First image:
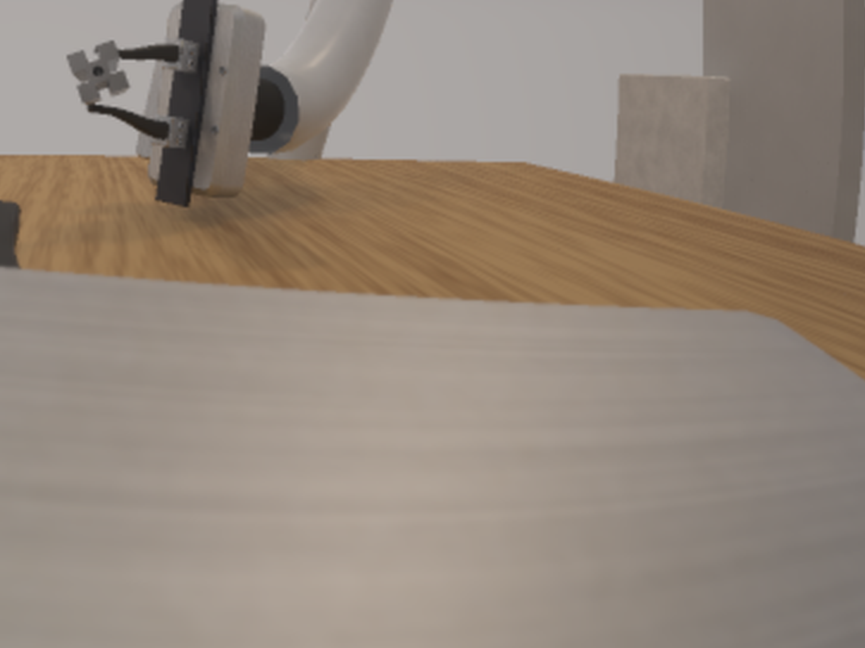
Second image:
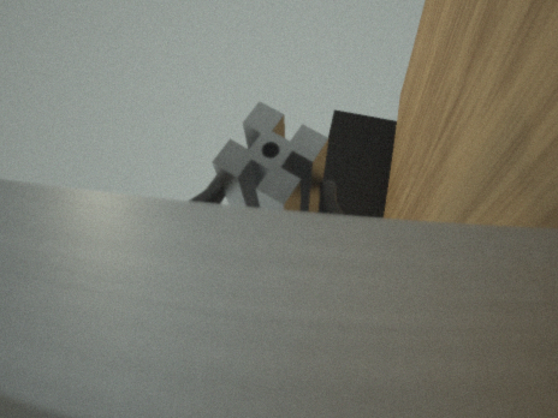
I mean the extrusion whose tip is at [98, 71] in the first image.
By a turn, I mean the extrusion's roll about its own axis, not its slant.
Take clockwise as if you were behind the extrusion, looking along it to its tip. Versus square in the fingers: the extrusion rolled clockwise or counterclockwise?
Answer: clockwise
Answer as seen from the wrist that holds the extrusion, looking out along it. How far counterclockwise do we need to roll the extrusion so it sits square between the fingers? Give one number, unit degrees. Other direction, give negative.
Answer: 27
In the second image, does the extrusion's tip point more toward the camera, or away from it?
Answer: away
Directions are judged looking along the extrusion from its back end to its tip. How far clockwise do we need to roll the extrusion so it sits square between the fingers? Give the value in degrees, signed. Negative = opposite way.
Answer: -27
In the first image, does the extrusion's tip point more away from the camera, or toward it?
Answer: toward
